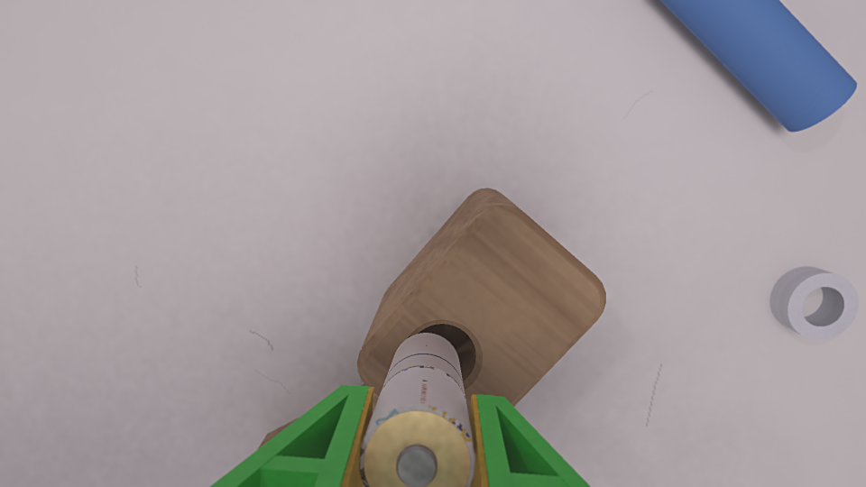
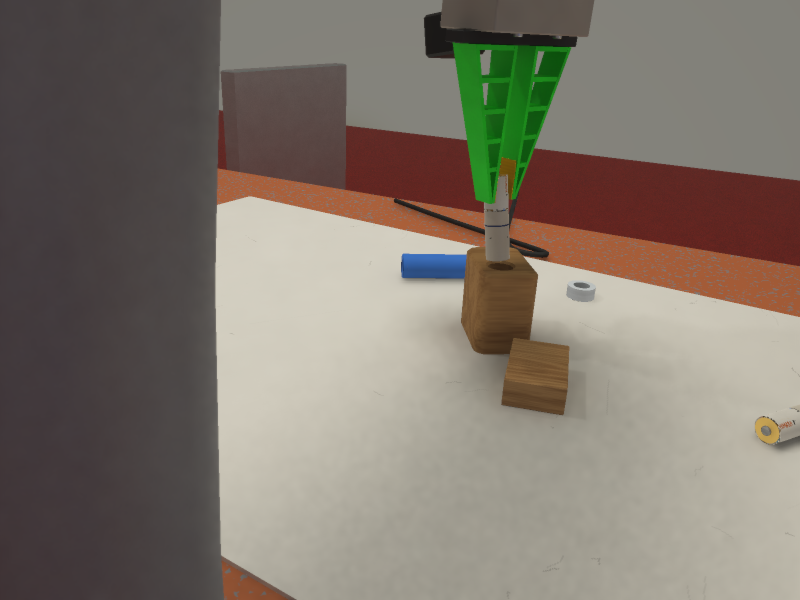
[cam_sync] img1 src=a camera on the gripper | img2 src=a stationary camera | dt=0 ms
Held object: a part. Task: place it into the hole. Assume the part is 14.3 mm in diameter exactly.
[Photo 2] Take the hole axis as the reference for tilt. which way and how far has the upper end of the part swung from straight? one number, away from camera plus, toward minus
+6°
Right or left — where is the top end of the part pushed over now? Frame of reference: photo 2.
It is pushed over to the left.
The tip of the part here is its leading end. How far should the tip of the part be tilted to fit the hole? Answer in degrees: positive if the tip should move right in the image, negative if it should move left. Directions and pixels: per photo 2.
-7°
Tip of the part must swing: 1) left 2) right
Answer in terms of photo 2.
1
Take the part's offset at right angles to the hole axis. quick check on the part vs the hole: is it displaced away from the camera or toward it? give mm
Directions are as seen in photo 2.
toward the camera, 2.7 mm
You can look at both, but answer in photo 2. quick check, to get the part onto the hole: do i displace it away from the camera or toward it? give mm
away from the camera, 2.7 mm
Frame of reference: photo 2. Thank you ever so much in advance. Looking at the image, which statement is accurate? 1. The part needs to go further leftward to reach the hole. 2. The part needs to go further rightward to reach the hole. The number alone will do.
2
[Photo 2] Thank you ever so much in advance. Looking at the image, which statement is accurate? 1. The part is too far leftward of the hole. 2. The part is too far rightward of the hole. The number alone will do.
1
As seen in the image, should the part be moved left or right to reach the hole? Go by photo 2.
Right
